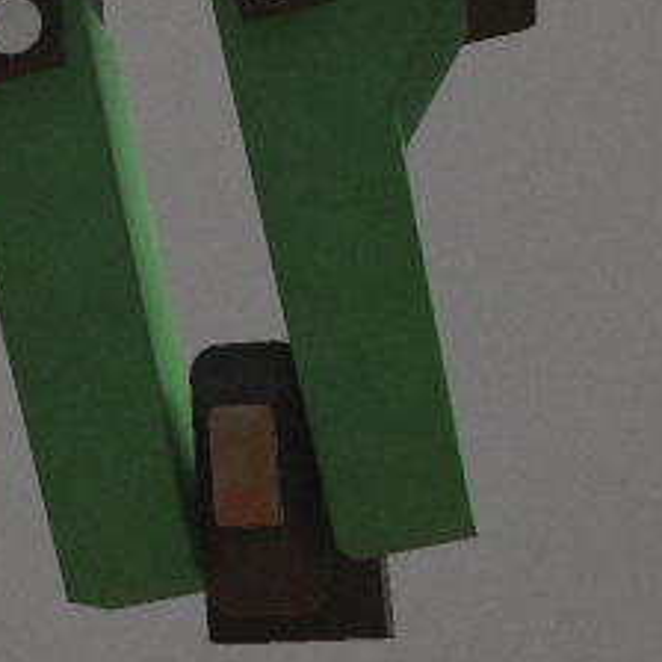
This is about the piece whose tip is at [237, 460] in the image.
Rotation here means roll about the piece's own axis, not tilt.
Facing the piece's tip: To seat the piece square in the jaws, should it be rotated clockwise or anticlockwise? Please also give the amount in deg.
anticlockwise, 8°

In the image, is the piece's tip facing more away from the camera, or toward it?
toward

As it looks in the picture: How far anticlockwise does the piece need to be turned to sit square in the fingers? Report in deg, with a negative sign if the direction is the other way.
8

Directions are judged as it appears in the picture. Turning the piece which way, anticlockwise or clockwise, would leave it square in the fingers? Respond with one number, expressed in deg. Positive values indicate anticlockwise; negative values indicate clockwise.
8

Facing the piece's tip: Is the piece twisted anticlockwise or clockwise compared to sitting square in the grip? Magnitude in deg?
clockwise, 8°
